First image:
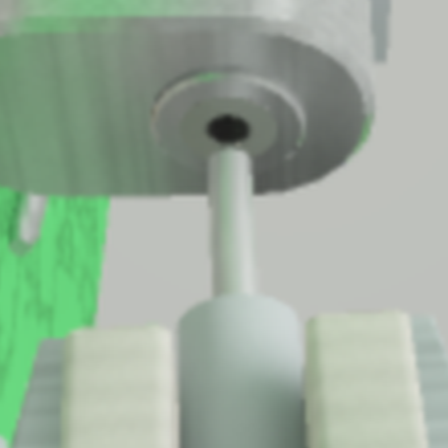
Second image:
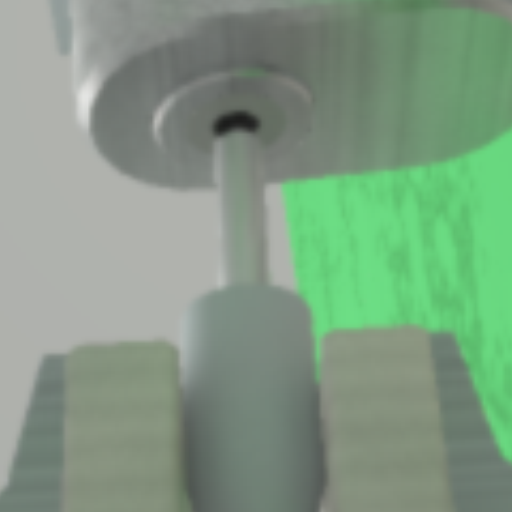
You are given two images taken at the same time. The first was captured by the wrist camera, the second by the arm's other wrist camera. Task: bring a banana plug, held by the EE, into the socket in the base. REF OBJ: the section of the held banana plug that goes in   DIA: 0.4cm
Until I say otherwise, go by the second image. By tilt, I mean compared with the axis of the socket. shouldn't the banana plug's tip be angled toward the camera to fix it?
yes
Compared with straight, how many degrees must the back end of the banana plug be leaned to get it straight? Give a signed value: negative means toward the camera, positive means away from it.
+3°
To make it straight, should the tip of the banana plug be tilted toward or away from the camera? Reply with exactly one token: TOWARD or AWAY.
TOWARD
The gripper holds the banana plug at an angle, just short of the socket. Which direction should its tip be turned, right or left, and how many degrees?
Left, 4 degrees
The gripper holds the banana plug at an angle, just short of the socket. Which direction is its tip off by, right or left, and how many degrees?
Right, 4 degrees
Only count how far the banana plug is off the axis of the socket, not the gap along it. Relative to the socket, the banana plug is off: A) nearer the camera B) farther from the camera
A
